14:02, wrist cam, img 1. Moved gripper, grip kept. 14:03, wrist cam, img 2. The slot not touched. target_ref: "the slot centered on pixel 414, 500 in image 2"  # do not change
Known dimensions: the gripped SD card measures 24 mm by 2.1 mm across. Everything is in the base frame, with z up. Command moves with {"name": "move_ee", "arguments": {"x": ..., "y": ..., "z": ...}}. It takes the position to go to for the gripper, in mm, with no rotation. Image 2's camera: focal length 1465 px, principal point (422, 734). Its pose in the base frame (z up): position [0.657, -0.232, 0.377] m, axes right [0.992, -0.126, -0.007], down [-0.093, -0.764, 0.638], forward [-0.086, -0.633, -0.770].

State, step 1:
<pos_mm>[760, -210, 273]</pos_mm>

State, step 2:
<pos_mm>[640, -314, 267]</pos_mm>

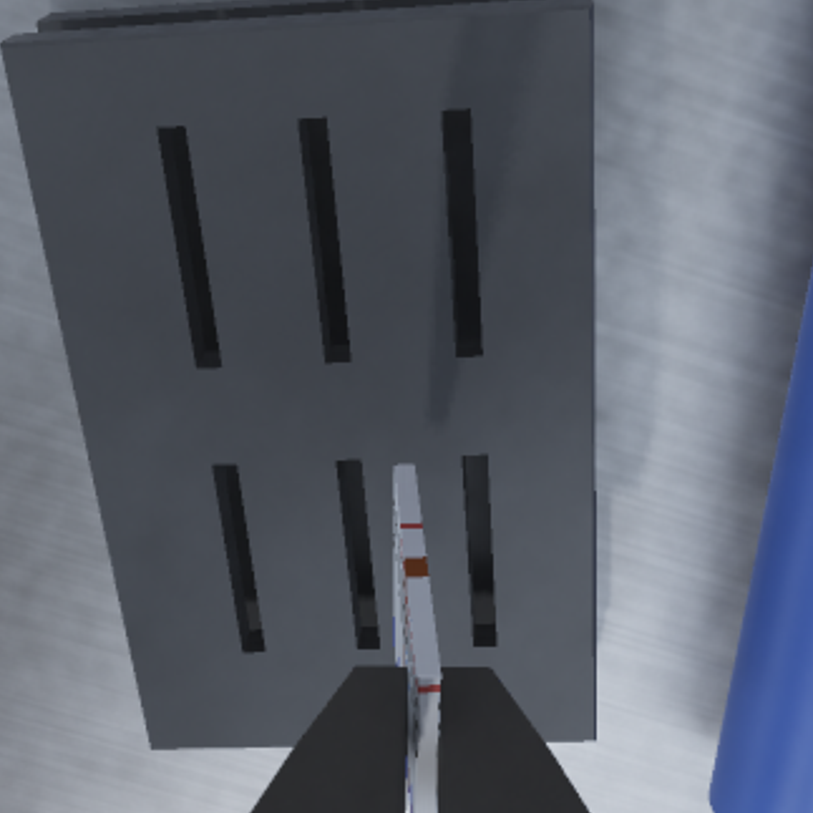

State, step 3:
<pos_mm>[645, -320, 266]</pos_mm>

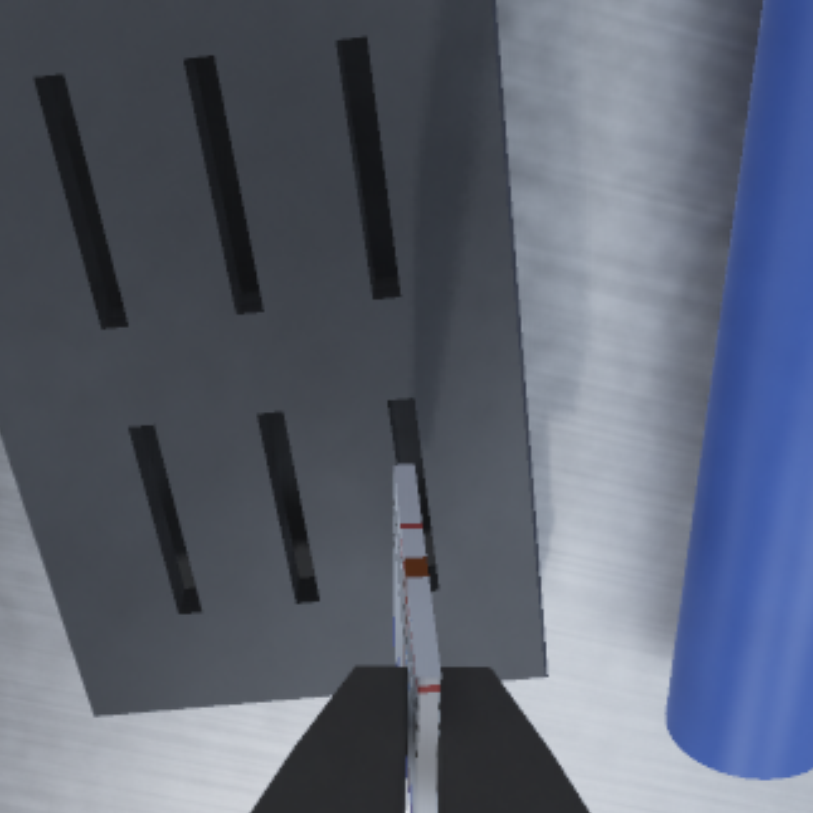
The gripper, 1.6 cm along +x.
{"name": "move_ee", "arguments": {"x": 661, "y": -320, "z": 266}}

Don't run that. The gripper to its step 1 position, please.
{"name": "move_ee", "arguments": {"x": 760, "y": -210, "z": 273}}
